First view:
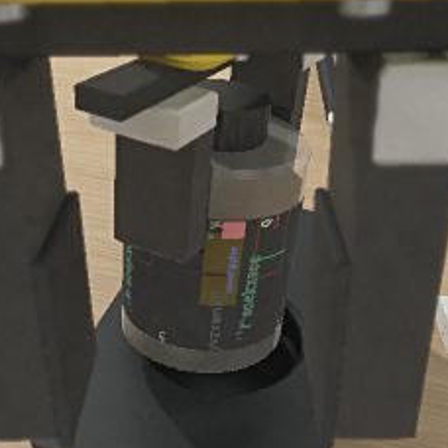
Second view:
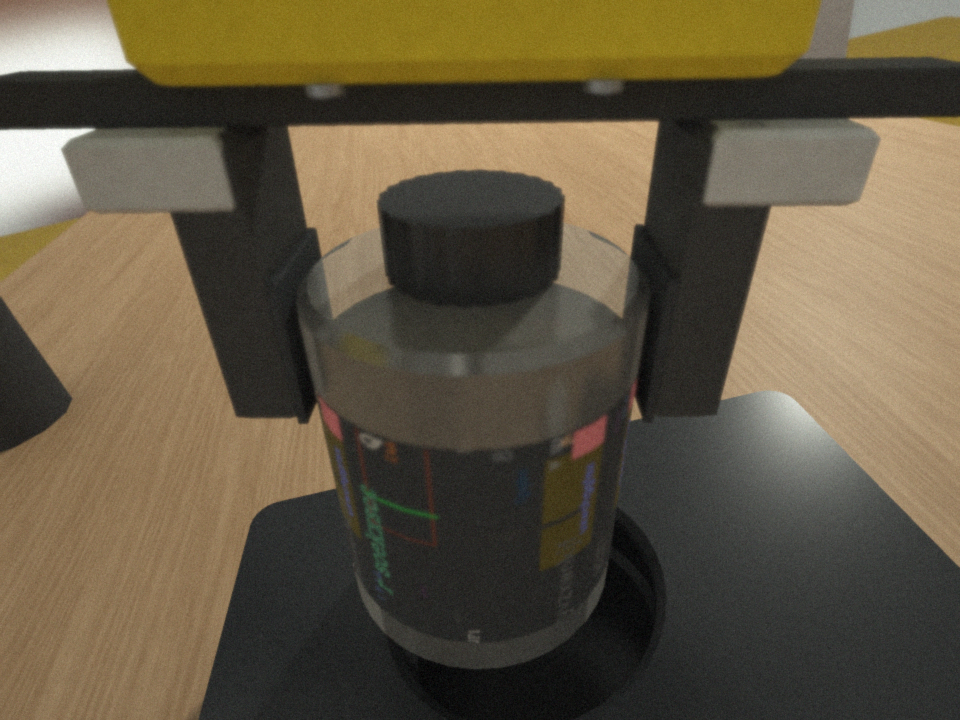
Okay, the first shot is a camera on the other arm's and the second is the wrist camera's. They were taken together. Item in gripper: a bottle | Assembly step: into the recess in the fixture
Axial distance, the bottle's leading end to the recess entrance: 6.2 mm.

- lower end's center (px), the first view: [200, 327]
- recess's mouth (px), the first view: [222, 331]
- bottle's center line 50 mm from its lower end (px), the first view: [213, 200]
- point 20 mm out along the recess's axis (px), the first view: [225, 290]
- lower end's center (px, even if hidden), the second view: [481, 551]
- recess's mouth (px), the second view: [520, 583]
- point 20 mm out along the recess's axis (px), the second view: [507, 527]
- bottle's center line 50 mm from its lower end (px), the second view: [476, 376]
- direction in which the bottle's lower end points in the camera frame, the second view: [0.02, 0.83, 0.55]
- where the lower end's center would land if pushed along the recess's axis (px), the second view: [486, 568]
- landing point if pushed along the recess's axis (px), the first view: [200, 339]

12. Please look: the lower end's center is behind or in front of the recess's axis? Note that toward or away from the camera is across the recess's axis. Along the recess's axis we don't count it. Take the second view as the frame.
behind

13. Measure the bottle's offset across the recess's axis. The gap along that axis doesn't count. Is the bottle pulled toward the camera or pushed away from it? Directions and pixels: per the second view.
pushed

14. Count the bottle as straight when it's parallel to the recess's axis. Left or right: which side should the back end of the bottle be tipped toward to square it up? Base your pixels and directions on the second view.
Left

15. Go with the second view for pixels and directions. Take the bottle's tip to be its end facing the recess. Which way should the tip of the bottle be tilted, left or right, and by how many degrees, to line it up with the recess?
Right, 9 degrees

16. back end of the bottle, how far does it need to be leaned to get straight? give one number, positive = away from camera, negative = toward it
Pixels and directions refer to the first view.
-9°

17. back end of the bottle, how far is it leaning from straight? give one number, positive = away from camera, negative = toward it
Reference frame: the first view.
+9°
